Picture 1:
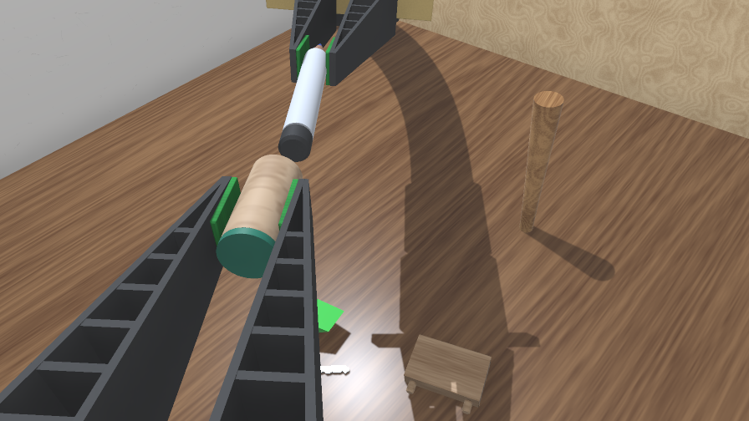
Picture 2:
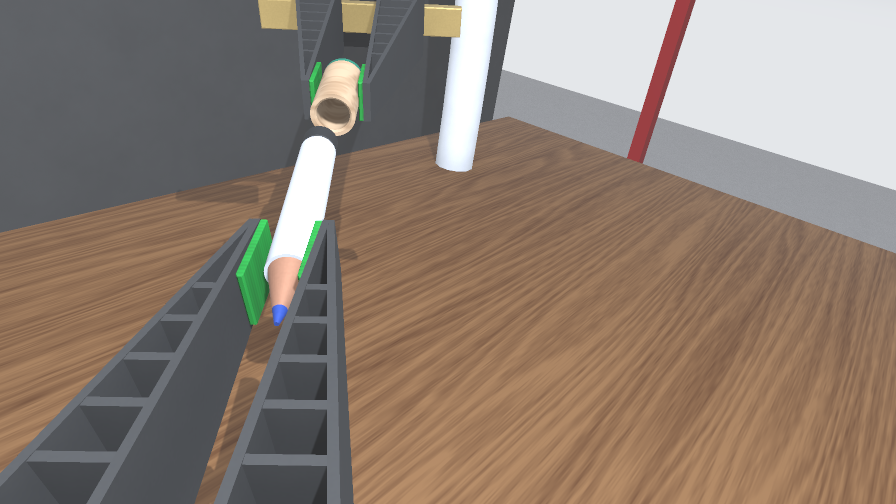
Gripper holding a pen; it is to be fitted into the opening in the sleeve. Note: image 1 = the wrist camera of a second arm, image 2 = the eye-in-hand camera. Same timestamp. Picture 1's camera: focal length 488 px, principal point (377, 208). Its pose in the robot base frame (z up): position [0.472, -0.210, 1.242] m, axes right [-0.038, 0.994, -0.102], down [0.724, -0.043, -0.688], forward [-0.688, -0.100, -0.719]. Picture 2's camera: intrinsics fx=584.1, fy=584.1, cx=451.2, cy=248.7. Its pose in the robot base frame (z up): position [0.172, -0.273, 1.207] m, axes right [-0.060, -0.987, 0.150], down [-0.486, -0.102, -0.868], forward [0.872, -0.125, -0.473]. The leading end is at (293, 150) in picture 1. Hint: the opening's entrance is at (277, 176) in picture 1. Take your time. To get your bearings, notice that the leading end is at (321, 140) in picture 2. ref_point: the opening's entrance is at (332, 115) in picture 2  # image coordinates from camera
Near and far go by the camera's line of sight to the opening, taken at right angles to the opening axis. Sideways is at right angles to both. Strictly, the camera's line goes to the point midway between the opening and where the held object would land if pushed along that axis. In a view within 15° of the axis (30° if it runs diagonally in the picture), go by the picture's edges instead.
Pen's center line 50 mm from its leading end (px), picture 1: (311, 80)
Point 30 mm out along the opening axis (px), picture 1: (295, 126)
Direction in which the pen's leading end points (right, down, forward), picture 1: [-0.01, 0.65, -0.76]
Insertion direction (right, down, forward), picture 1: [-0.05, 0.62, -0.78]
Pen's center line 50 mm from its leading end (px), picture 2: (300, 226)
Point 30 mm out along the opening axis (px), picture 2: (320, 158)
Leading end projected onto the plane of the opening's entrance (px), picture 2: (327, 118)
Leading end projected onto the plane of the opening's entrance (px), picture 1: (283, 179)

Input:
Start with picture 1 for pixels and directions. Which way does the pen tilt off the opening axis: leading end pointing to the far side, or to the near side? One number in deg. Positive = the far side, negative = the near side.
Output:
1

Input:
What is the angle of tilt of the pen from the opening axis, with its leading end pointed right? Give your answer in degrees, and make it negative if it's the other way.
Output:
3

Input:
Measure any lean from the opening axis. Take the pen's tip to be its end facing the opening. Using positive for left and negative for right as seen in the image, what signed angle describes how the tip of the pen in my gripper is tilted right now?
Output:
-3°
